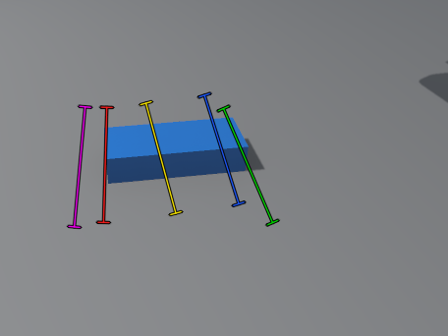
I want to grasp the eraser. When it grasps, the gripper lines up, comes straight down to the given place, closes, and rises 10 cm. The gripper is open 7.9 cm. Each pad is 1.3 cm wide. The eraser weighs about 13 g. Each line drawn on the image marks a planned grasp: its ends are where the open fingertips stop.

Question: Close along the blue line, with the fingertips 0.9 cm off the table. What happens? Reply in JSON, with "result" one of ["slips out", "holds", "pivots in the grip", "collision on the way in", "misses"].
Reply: {"result": "holds"}
